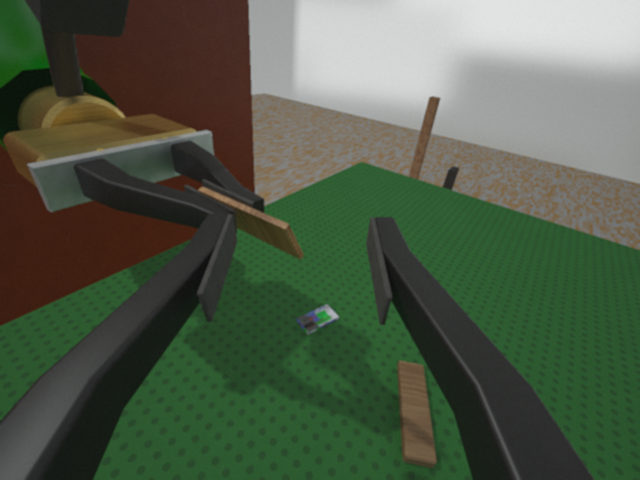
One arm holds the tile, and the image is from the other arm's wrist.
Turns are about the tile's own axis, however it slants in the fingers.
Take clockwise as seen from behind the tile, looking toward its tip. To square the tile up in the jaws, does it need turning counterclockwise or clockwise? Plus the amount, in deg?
Counterclockwise, 27 deg
